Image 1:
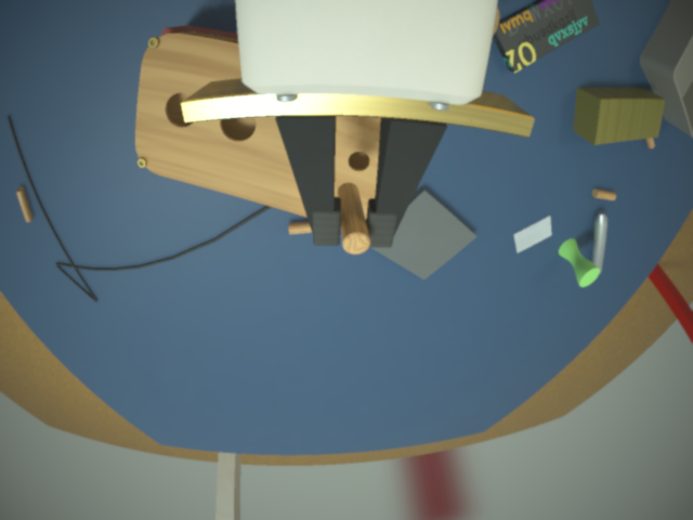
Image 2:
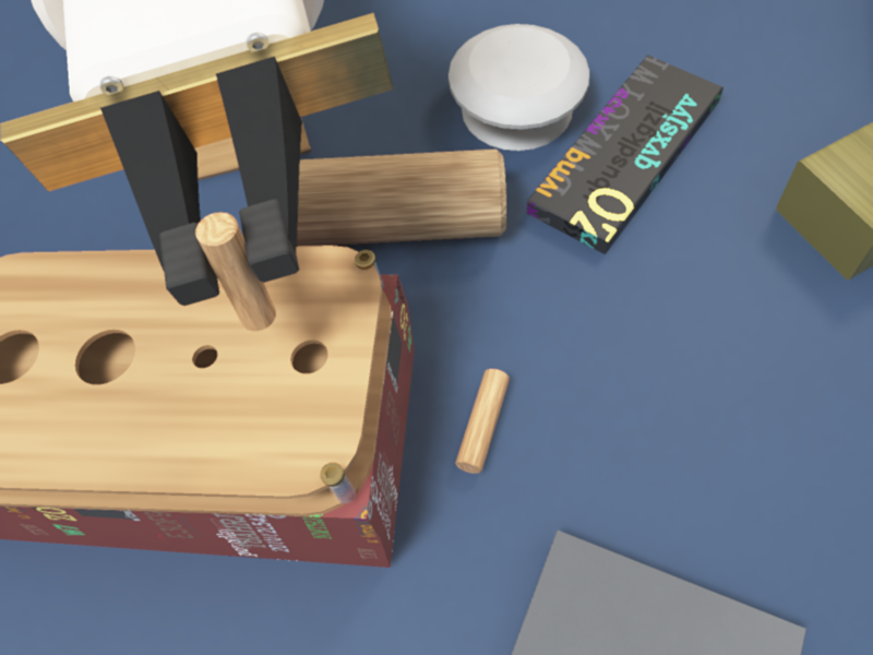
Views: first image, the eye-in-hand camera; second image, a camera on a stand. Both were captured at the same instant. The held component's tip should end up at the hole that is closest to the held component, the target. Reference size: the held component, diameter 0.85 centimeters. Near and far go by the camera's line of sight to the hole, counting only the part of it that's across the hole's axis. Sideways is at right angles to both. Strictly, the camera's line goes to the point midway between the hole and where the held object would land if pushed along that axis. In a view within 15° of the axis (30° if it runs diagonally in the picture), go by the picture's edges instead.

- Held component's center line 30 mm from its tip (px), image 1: [355, 237]
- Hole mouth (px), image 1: [359, 161]
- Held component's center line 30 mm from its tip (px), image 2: [220, 237]
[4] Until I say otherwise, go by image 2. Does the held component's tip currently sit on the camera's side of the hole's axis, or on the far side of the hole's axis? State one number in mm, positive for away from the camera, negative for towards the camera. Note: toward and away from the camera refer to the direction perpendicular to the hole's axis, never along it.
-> 0
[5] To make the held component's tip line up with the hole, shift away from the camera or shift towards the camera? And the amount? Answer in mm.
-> 0 mm
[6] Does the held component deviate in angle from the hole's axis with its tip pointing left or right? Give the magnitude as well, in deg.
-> Left, 4 deg
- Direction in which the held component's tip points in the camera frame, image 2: [0.08, 0.53, 0.85]
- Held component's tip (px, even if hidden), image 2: [258, 316]
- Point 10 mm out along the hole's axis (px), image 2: [298, 337]
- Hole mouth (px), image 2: [309, 356]
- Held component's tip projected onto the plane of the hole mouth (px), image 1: [347, 165]
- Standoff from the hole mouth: 26 mm
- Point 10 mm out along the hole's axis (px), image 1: [359, 170]
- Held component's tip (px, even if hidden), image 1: [348, 191]
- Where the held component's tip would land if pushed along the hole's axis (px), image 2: [291, 368]
